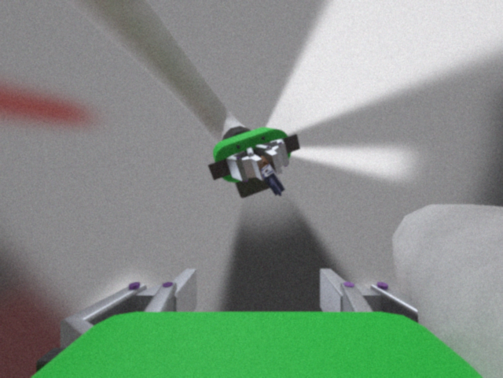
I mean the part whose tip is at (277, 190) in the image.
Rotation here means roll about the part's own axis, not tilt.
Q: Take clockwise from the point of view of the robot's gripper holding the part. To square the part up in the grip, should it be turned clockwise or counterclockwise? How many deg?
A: 17° counterclockwise
